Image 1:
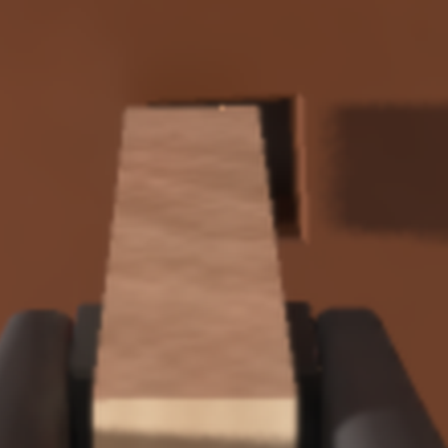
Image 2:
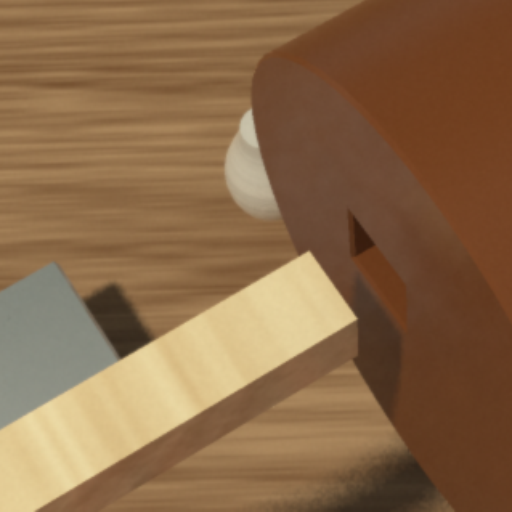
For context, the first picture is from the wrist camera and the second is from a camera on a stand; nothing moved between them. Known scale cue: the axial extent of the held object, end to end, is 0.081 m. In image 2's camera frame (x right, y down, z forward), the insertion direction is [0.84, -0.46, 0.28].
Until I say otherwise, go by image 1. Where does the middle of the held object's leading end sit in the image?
(192, 171)

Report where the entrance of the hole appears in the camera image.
(228, 173)

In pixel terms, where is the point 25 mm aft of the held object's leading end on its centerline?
(192, 243)

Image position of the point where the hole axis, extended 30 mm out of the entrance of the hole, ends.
(234, 258)

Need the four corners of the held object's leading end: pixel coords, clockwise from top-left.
(125, 107), (257, 106), (257, 234), (128, 235)

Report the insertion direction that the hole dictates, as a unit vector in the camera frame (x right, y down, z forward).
[0.00, -0.32, 0.95]

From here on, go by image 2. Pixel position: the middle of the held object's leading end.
(333, 303)

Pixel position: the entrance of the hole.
(377, 270)

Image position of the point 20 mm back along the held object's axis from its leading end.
(206, 379)

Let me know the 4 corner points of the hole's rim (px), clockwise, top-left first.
(349, 211), (403, 284), (405, 329), (352, 258)

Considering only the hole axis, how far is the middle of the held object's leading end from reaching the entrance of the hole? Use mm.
8.5 mm

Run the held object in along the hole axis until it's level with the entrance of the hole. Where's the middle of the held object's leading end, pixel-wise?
(386, 272)

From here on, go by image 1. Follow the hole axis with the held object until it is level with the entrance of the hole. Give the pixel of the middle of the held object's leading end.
(191, 150)

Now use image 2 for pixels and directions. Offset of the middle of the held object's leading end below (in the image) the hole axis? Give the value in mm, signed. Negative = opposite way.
0.8

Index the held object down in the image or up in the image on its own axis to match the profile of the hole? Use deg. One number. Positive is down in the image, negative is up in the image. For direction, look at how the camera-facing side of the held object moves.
-3

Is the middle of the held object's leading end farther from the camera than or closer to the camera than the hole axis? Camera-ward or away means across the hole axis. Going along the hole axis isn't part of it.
closer

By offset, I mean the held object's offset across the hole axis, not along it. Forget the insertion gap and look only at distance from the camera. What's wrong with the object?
Too close to the camera.
